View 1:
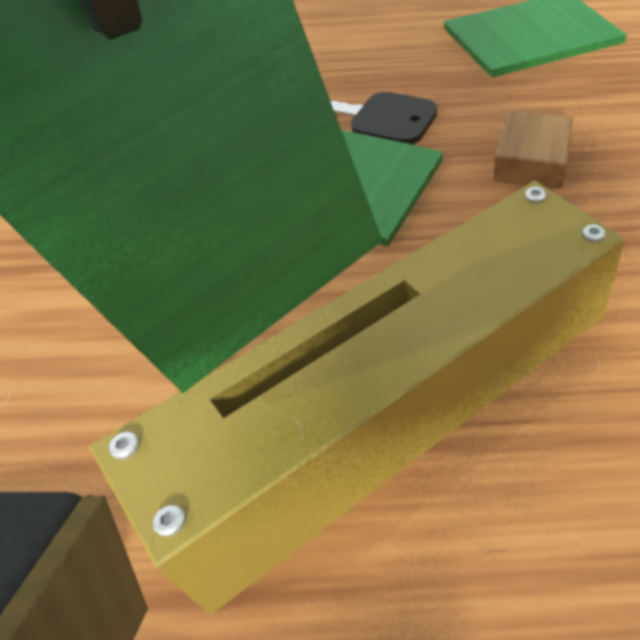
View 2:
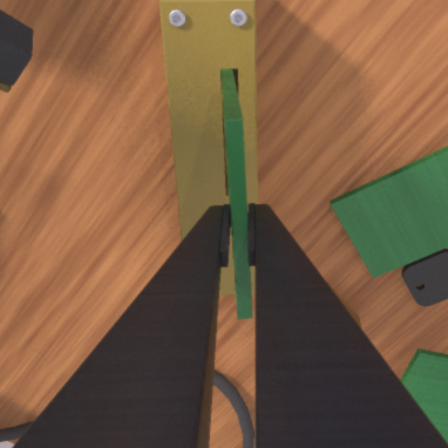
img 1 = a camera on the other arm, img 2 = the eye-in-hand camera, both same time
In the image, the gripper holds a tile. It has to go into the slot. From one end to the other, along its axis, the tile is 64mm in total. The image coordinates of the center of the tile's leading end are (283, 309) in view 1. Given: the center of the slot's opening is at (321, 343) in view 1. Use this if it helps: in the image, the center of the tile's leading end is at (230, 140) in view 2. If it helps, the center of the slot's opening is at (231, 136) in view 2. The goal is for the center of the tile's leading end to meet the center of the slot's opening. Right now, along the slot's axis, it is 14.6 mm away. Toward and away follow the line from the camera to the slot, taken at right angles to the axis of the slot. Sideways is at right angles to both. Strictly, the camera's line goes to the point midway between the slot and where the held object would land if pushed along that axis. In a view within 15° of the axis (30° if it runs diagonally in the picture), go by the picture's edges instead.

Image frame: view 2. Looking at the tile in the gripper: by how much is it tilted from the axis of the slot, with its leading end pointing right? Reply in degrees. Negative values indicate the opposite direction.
-3
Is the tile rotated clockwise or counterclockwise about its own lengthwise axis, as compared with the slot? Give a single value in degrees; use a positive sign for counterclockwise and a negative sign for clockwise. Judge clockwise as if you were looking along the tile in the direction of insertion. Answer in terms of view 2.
+1
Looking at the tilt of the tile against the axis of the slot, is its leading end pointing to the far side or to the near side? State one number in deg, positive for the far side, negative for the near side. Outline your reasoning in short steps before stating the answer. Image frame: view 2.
If it were straight, the tile would be seen about 25° from end-on
It's seen about 17° from end-on
Its back end leans 25 - 17 = 8° to the near side, so its leading end points to the far side
So: +8
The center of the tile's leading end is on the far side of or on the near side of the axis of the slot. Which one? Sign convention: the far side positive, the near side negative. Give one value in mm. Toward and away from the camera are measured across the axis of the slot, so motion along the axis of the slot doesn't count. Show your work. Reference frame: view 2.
View 2: leading end at (230, 140), slot at (231, 136)
View 1: leading end at (283, 309), slot at (321, 343)
Let g be the gap along the axis, d the offset away from view 2's camera, and s the offset to the right in view 2
s ≈ -0.2 mm
In view 2 it looks 1.5 mm out along the axis: 0.42 g + 0.91 d = 1.5
In view 1 it looks 8.2 mm out along the axis: 0.64 g + 0.2 d + 0.74 s = 8.2
Solving: g = 14.6 mm, d = -5.1 mm
So: -5.1
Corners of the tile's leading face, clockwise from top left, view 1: (175, 383), (372, 234), (383, 241), (183, 394)
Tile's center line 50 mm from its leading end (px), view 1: (127, 62)
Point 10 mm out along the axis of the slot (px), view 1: (312, 312)
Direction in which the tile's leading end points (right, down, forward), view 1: [0.19, 0.57, 0.80]
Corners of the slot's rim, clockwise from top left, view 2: (220, 68), (237, 68), (241, 195), (225, 195)
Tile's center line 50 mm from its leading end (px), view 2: (237, 200)
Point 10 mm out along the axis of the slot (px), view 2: (230, 148)
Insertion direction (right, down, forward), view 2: [-0.01, -0.47, 0.88]
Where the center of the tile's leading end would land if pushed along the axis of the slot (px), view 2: (232, 122)
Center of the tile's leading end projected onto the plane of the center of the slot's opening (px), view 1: (299, 355)
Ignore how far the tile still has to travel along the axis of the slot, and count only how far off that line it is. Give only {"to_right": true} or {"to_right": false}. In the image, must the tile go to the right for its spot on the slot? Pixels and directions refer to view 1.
{"to_right": true}
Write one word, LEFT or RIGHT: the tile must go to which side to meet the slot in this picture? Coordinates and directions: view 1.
RIGHT
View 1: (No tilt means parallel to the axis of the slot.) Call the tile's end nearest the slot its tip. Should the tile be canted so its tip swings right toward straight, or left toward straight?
Left
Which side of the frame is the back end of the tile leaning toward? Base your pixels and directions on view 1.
Left
